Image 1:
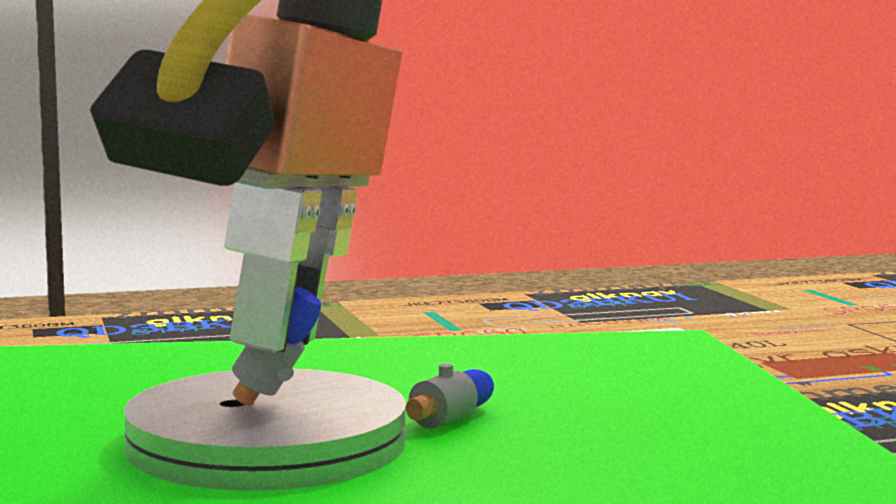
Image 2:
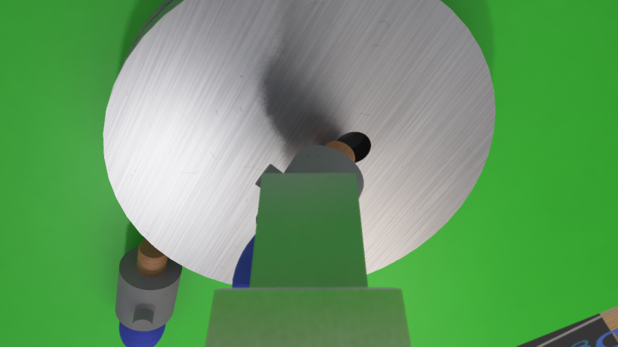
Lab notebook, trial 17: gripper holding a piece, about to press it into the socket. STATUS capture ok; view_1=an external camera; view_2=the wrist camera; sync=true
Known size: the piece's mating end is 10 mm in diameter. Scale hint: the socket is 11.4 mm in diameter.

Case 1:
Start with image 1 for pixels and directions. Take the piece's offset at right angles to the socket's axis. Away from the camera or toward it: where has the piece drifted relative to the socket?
Toward it

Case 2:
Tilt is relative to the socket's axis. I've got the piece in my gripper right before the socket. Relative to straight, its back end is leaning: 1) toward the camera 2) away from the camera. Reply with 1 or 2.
1

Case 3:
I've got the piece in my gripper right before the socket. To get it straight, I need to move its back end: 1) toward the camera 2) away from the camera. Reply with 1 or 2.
2

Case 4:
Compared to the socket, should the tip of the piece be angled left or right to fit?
Right.

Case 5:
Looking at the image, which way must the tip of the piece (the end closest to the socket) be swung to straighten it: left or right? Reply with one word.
right

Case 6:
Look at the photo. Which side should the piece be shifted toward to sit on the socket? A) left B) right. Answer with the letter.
A
